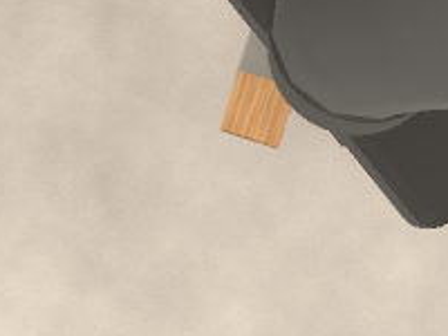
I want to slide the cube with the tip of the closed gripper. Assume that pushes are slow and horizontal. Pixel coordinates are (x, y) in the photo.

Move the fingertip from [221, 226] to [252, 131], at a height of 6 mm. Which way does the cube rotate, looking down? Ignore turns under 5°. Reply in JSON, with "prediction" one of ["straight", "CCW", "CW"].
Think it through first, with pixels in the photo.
In the photo, it goes mostly up.
The center of mass is at [258, 110].
The push's line passes through the center of mass.
Pushing up, through the center of mass, slides it with almost no turn.
Answer: {"prediction": "straight"}
